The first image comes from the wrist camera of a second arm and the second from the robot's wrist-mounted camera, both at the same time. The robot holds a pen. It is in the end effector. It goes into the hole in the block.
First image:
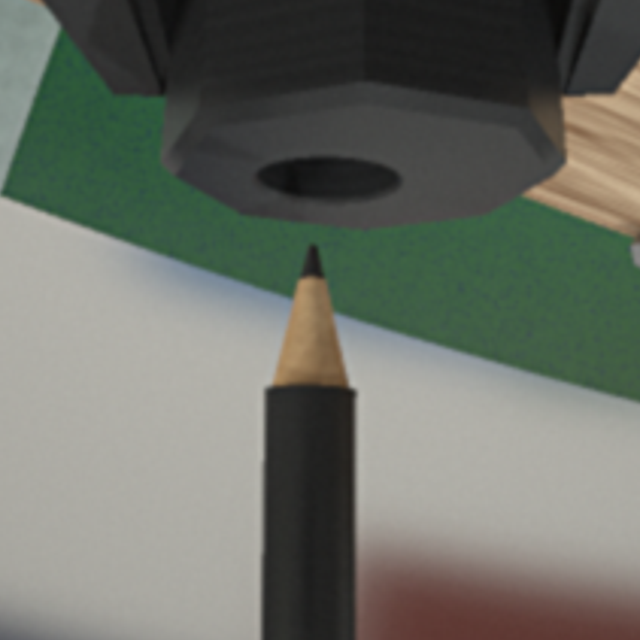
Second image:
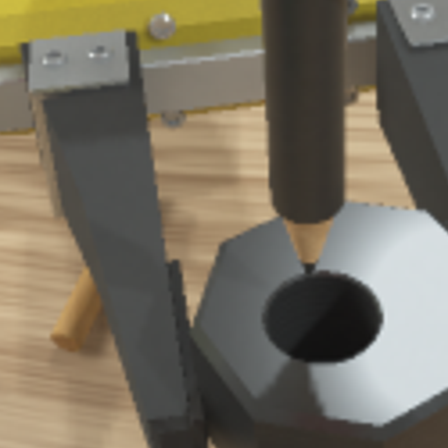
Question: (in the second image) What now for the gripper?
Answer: It's lined up and straight, so slide it straight in.
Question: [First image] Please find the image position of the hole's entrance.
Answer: (327, 182)
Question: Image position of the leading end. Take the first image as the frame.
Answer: (312, 245)
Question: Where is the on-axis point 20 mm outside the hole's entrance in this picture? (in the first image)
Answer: (325, 382)
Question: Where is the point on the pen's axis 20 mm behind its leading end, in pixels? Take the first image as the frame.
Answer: (310, 454)
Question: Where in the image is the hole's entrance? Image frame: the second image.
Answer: (322, 316)
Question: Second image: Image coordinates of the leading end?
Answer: (309, 273)
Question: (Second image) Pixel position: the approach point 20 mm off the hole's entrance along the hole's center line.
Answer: (321, 211)
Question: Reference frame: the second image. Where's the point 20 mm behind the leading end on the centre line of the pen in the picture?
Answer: (307, 160)
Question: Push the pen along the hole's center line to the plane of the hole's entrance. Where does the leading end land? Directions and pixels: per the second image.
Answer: (310, 308)
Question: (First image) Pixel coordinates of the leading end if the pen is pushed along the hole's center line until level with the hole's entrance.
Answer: (314, 176)
